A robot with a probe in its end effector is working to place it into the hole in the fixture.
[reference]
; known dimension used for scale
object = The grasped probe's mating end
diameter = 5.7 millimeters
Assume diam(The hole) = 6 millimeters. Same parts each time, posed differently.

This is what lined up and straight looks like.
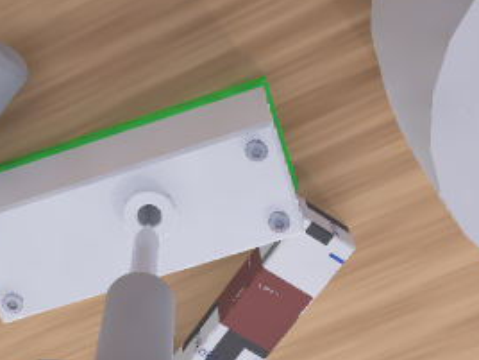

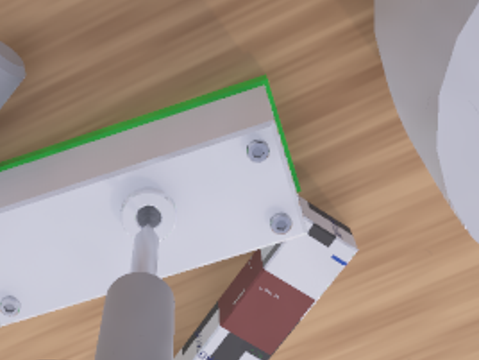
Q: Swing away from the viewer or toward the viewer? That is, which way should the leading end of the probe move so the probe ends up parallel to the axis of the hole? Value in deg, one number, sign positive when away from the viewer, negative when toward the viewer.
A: 0
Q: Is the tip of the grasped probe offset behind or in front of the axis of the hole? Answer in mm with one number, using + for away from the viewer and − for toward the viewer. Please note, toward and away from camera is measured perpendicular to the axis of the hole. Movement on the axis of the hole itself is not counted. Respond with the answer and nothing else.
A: 1.2
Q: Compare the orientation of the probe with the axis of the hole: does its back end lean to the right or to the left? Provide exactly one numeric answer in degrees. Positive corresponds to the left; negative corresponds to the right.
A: 0
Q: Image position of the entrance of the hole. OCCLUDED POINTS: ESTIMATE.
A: (148, 217)
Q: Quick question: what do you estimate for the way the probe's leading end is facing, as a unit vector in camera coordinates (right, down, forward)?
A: [0.00, -0.46, 0.89]
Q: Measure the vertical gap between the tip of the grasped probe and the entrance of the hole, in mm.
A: 1.7 mm

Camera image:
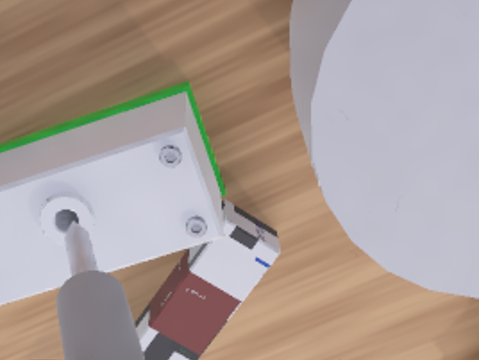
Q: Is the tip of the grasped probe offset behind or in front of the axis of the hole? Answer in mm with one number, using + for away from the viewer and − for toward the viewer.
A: -4.0
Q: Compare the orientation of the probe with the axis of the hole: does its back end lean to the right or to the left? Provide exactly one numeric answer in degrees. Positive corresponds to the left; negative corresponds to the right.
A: -12
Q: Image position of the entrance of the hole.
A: (66, 221)
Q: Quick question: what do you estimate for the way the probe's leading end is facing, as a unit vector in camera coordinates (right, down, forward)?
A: [-0.20, -0.46, 0.86]
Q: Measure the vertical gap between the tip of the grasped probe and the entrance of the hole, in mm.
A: 8.2 mm

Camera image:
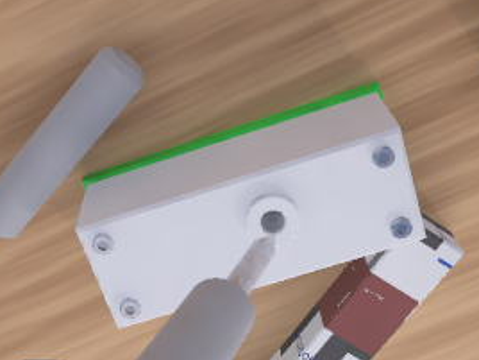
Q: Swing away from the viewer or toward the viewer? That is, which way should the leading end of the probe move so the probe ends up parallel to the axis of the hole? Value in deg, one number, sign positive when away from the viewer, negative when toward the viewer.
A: -5
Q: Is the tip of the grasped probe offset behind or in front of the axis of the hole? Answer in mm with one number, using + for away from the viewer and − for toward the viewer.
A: -1.3
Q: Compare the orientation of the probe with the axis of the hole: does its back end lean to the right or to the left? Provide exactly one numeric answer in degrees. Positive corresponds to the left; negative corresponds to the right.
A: 20
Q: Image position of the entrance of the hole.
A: (273, 222)
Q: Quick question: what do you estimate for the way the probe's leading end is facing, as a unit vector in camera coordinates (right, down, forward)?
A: [0.35, -0.42, 0.84]
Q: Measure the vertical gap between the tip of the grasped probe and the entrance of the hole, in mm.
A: 10.4 mm

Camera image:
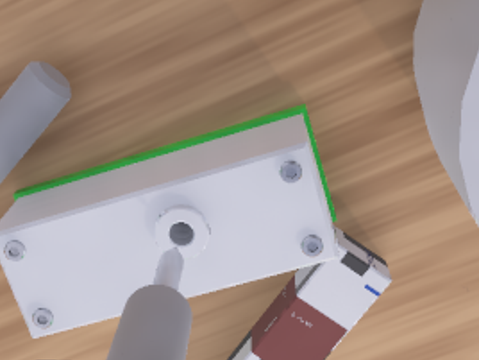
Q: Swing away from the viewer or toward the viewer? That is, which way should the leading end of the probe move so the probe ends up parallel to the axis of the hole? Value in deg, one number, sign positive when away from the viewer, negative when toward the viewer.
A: 0
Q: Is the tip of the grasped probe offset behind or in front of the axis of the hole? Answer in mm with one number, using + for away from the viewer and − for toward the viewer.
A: 2.4
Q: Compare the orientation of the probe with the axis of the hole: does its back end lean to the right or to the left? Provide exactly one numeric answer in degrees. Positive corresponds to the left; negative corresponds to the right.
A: 0
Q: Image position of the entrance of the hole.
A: (181, 234)
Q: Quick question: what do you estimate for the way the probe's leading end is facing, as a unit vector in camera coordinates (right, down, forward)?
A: [0.08, -0.39, 0.92]
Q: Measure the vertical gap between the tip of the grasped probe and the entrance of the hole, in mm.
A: 3.7 mm

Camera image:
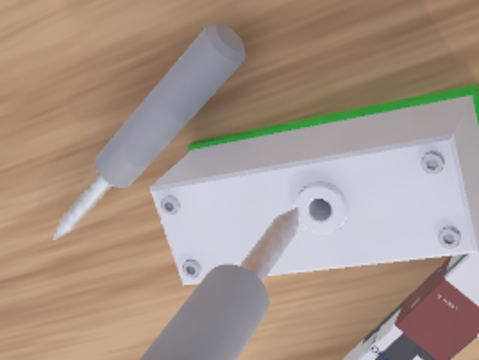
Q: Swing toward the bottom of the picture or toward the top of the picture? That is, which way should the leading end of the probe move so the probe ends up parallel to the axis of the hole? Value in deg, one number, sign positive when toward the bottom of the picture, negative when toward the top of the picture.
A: 3
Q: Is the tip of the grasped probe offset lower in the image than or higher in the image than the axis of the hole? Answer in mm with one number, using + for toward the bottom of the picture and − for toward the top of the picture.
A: -9.3
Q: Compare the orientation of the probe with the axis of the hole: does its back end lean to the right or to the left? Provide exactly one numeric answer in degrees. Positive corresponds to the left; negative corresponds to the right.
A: 1
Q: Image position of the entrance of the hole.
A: (319, 210)
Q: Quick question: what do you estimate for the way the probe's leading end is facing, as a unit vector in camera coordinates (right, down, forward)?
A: [0.41, -0.50, 0.76]
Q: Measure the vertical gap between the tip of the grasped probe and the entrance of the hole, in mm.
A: 20.3 mm

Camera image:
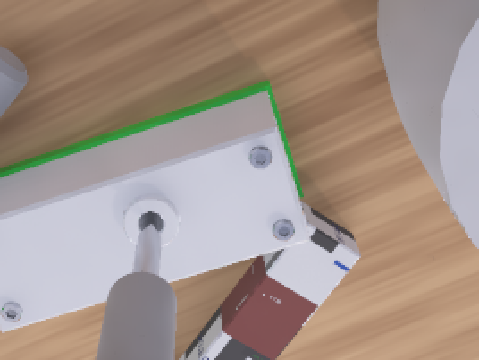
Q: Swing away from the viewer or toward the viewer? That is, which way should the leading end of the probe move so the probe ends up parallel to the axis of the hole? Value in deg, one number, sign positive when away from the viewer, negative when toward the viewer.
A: 0
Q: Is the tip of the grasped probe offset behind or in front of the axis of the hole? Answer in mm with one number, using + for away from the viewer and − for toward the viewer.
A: 0.0
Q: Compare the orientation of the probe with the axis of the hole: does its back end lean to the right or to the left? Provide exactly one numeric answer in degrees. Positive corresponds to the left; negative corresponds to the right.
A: 0
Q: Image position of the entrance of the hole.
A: (150, 224)
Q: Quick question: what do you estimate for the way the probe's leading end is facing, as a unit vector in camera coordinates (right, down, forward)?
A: [0.01, -0.46, 0.89]
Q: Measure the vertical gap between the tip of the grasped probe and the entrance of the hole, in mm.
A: 0.7 mm

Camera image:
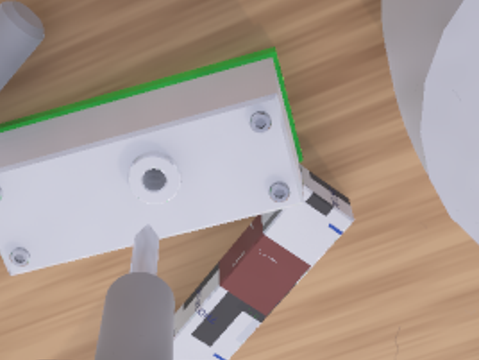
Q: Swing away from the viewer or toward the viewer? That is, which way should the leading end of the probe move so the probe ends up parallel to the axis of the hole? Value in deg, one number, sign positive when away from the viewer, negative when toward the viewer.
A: -3
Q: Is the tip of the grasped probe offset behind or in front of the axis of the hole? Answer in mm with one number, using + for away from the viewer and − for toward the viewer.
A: 4.0
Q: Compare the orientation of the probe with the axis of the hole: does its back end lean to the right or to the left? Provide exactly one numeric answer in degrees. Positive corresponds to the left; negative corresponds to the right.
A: -2
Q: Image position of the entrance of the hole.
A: (154, 180)
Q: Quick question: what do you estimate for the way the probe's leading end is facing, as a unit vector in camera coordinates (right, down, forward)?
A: [0.00, -0.46, 0.89]
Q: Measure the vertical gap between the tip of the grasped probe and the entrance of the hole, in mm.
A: 17.0 mm
